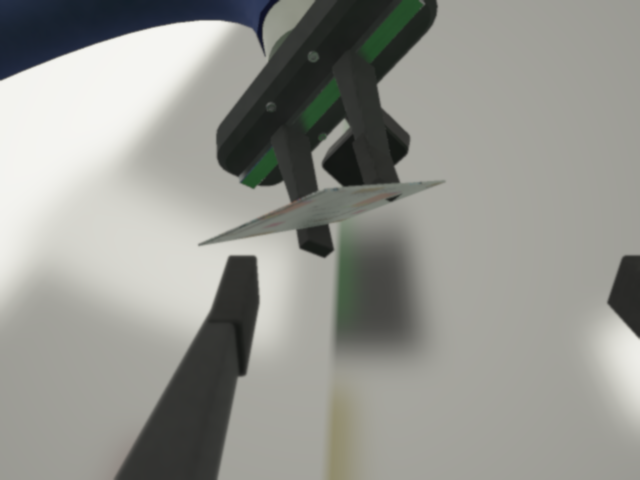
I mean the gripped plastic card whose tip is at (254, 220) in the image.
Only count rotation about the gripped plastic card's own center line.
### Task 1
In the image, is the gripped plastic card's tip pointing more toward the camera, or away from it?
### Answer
toward

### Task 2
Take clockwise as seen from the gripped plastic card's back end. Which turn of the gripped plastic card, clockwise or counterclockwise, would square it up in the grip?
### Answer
clockwise

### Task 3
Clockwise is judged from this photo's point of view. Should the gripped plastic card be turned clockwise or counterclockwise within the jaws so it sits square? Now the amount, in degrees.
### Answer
counterclockwise, 18°

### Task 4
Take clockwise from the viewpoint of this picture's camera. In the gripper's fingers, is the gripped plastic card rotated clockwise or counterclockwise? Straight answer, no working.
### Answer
clockwise
